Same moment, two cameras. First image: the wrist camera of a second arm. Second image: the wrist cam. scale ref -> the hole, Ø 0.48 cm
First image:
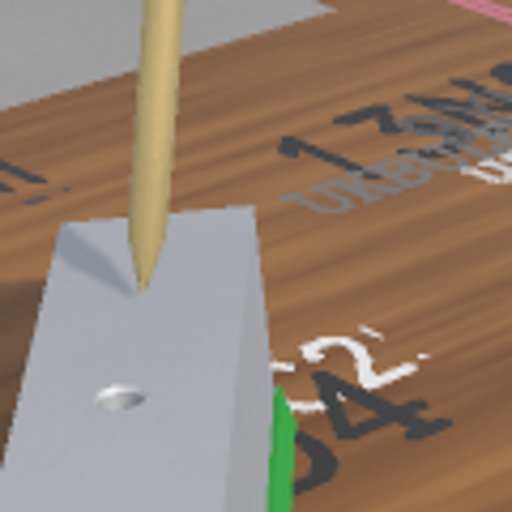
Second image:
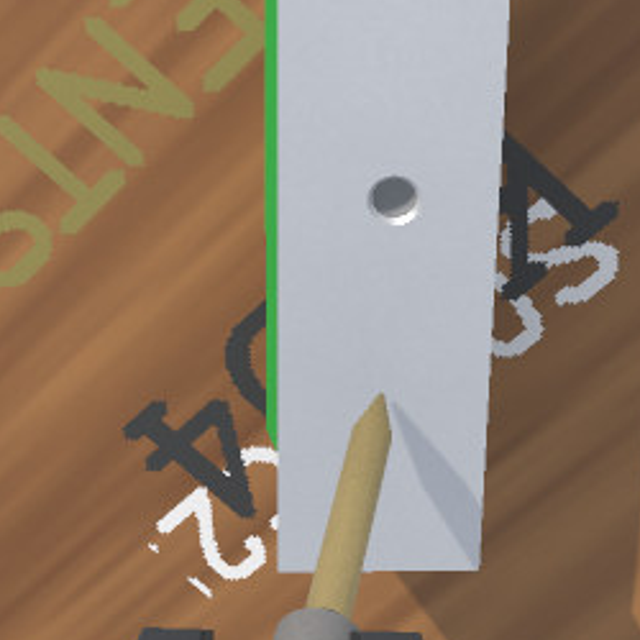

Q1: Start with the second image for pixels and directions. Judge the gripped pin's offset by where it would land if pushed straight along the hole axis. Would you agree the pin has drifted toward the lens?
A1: No
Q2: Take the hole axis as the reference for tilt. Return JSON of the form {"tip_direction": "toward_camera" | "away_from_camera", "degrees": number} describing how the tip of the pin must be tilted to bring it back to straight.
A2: {"tip_direction": "away_from_camera", "degrees": 6}
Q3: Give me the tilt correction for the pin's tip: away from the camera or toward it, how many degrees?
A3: Away from the camera, 6°
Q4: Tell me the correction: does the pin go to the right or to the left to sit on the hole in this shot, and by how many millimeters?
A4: To the right, 3.0 millimeters
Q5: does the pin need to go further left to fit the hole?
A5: no
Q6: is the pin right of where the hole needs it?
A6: no
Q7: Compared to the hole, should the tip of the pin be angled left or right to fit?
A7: Left.
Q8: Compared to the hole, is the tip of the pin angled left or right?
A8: Right.
